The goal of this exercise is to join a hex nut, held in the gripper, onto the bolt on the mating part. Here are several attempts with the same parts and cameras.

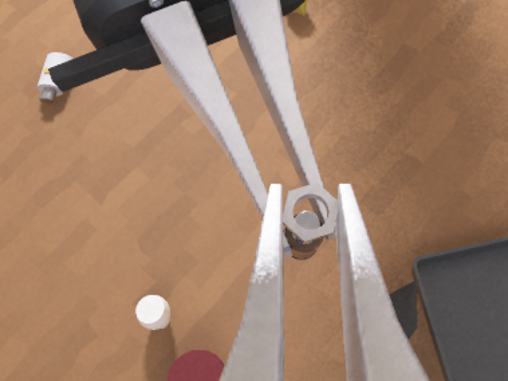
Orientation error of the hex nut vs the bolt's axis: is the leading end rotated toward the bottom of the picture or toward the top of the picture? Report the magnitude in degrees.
0 deg

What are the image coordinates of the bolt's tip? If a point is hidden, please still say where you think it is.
(307, 224)

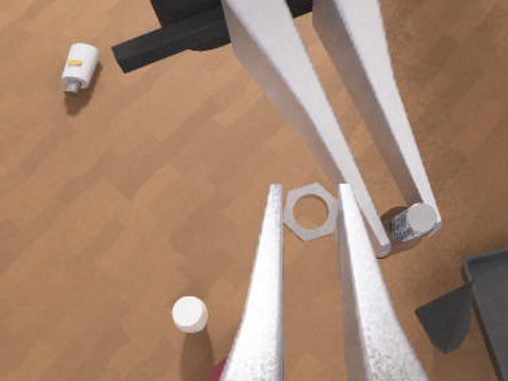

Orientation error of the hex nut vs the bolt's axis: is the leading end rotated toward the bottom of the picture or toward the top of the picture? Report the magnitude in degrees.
0 deg

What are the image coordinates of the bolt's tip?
(421, 217)

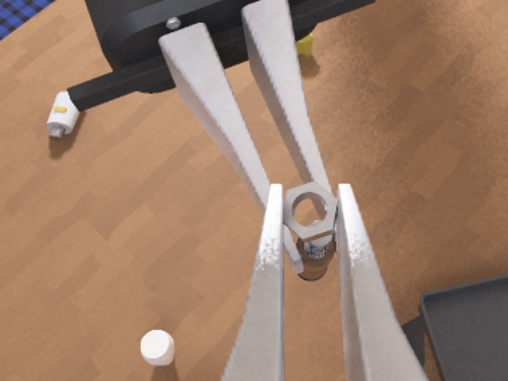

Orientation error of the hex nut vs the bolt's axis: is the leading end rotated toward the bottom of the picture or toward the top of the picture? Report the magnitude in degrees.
0 deg

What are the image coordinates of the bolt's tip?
(319, 233)

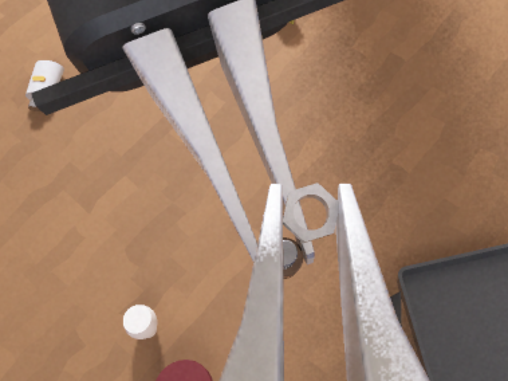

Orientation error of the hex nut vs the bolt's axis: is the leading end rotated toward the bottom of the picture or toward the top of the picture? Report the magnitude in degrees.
up, 1 deg

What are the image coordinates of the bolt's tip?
(284, 252)

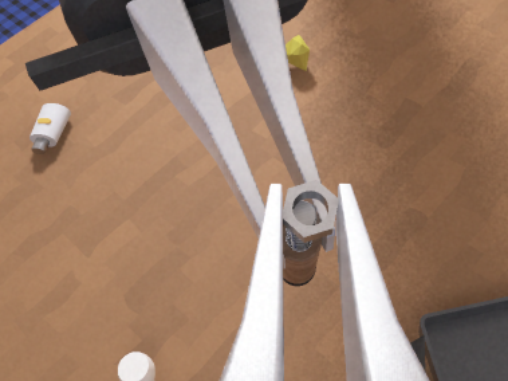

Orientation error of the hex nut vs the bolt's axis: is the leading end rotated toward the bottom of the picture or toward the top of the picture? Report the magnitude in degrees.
0 deg

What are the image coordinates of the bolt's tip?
(301, 214)

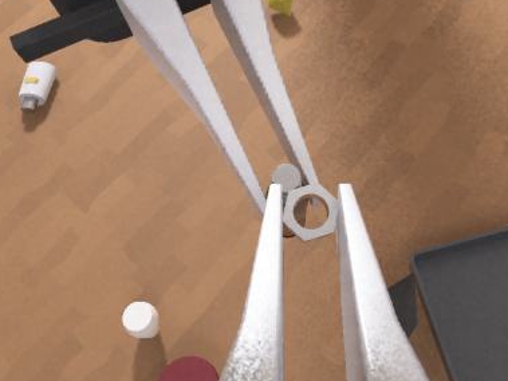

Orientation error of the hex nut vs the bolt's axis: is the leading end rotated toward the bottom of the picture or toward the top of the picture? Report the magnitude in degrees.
up, 2 deg

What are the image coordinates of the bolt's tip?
(286, 177)

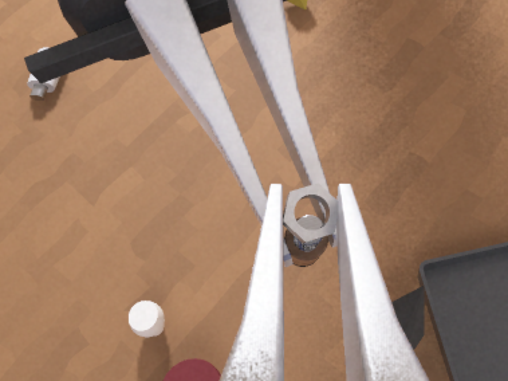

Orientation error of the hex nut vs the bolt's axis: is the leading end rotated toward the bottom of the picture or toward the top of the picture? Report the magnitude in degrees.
up, 1 deg

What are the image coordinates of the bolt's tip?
(309, 229)

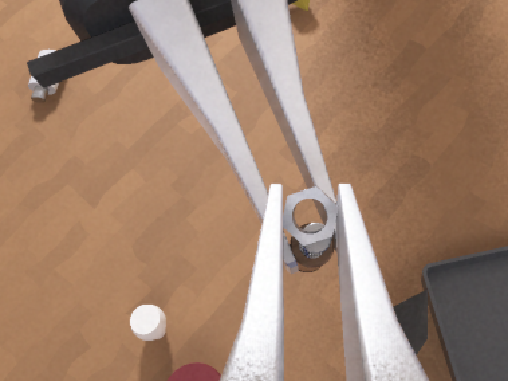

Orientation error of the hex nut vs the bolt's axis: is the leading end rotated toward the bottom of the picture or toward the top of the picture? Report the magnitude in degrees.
up, 10 deg

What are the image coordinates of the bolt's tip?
(316, 237)
